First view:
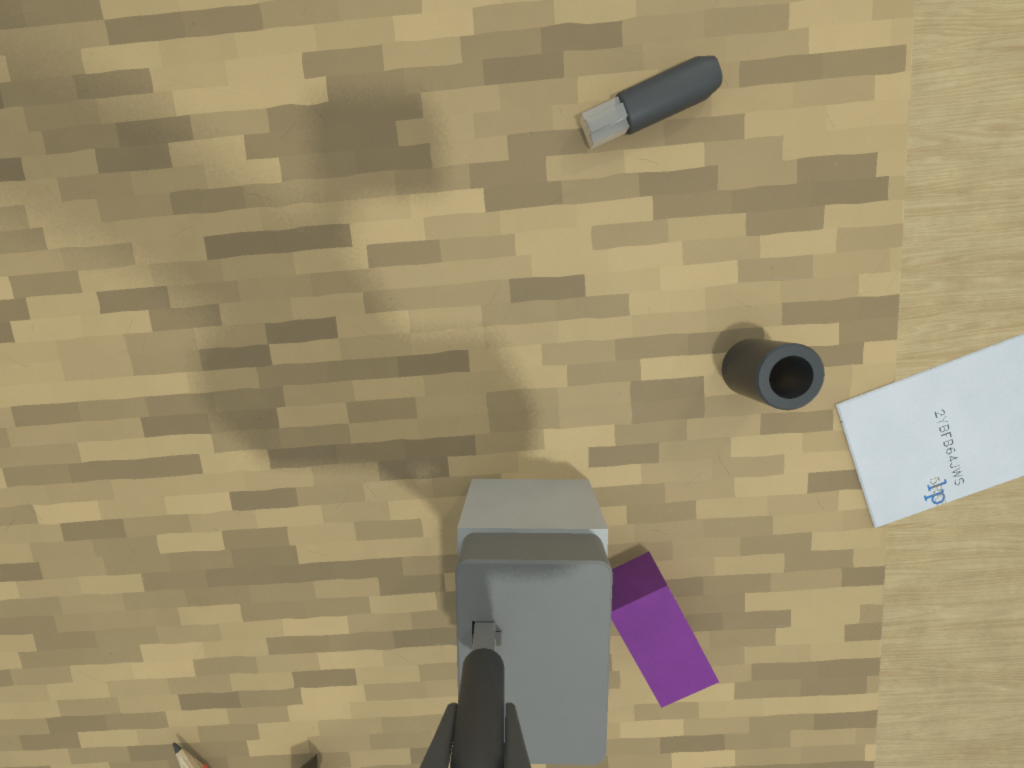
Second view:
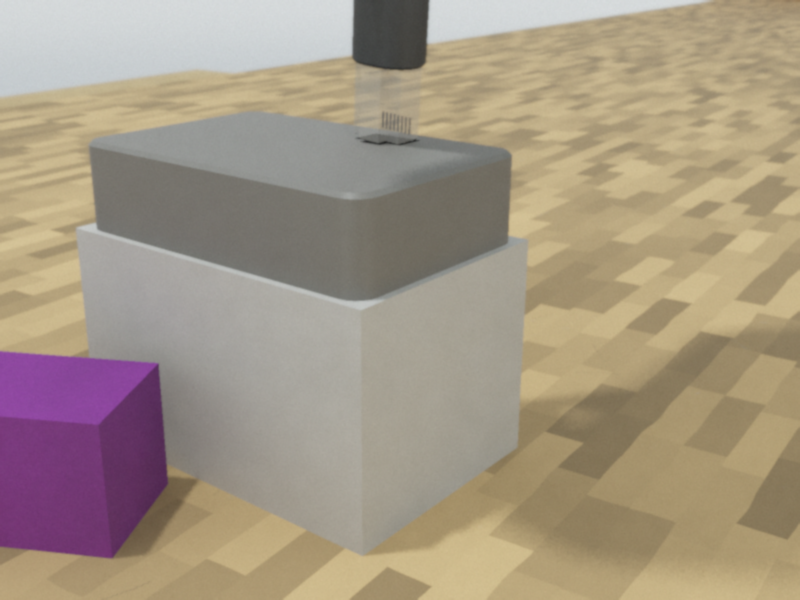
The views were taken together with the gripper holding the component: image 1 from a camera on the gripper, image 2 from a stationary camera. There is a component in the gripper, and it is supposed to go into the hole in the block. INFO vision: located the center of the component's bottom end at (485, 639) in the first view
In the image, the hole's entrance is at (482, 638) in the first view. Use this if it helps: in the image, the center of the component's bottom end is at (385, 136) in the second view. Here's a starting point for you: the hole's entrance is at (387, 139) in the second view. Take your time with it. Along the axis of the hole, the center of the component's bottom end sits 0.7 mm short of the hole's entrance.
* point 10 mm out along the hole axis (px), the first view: (480, 661)
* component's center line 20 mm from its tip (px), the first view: (482, 685)
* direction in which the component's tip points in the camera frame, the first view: [-0.02, -0.08, 1.00]
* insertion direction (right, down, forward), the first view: [0.02, -0.16, 0.99]
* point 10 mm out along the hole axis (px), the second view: (387, 90)
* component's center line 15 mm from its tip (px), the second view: (388, 62)
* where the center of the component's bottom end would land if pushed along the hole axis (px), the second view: (385, 140)
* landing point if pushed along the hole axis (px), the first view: (485, 637)
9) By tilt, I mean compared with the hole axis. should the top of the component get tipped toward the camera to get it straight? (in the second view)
no
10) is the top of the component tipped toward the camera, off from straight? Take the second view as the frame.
yes
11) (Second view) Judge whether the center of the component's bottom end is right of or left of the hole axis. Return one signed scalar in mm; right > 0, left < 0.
-0.4
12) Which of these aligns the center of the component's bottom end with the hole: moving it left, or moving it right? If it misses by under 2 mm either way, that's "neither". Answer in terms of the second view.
neither
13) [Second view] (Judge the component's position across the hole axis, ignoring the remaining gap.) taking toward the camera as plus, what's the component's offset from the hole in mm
+0.8 mm
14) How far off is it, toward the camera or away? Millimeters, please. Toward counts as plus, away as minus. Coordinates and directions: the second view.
+0.8 mm
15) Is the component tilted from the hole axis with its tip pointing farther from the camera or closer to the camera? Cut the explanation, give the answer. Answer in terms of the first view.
farther
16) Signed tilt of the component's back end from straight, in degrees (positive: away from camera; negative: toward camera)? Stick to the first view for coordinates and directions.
-5°
